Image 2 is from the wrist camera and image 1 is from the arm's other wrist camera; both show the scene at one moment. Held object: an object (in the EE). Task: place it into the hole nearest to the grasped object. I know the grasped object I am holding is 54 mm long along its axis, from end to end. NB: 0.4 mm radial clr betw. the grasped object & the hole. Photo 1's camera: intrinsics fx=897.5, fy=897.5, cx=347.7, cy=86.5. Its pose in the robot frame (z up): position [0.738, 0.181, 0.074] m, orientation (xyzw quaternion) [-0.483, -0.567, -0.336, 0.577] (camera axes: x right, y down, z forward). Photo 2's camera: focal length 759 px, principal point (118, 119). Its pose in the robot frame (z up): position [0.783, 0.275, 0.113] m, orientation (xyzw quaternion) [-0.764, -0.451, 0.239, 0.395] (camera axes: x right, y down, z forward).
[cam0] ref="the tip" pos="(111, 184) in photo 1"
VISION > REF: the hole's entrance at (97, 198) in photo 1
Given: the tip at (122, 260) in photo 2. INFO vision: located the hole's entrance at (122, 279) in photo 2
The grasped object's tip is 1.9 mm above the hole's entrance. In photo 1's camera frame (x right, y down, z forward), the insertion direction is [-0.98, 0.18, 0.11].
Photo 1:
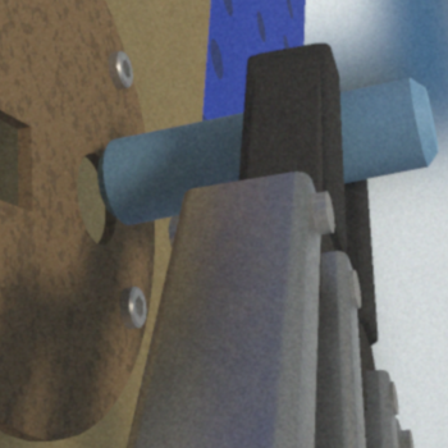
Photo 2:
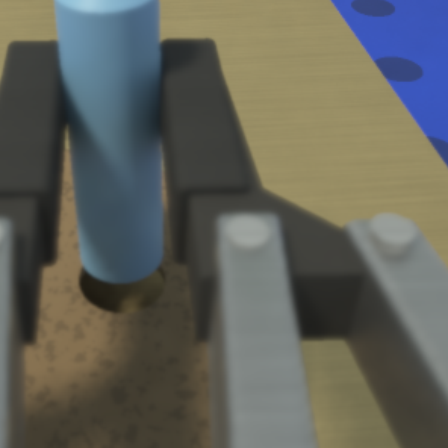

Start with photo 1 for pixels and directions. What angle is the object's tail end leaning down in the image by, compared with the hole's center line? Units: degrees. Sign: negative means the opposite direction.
-1
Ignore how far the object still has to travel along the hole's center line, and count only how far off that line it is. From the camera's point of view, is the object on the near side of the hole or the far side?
The far side.
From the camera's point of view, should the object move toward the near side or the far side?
Toward the near side.
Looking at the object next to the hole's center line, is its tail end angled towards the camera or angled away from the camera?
Towards
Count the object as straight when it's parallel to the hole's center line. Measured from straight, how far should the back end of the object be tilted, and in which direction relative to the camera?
2°, away from the camera
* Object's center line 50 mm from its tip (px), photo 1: (404, 125)
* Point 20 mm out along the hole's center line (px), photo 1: (214, 178)
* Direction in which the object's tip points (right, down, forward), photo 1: [-0.97, 0.20, 0.13]
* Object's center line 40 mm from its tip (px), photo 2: (110, 66)
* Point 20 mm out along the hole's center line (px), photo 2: (121, 192)
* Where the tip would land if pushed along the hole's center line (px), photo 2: (122, 267)
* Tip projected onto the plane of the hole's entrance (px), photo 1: (100, 186)
